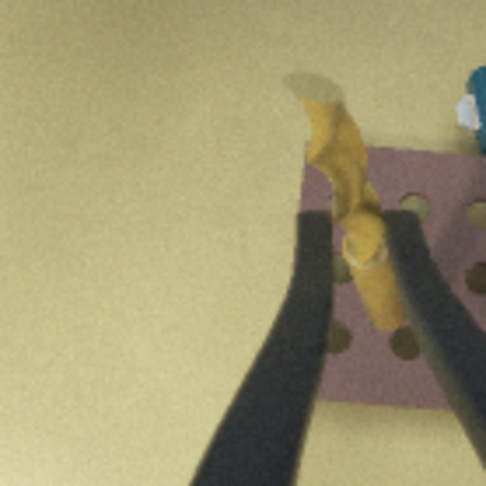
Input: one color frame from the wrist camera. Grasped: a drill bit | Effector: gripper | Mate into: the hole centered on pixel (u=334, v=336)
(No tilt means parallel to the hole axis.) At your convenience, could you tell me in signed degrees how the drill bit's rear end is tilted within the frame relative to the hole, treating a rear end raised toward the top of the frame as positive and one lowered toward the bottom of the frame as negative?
+4°
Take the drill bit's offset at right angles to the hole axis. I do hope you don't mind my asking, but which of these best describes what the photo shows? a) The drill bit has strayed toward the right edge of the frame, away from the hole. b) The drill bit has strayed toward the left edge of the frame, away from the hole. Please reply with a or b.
a
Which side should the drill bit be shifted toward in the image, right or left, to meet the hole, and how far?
Left, 10.8 mm
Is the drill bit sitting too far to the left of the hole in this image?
No
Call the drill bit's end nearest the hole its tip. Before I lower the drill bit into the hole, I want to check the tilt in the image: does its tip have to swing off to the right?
No
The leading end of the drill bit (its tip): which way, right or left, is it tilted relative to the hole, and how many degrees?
Right, 11°
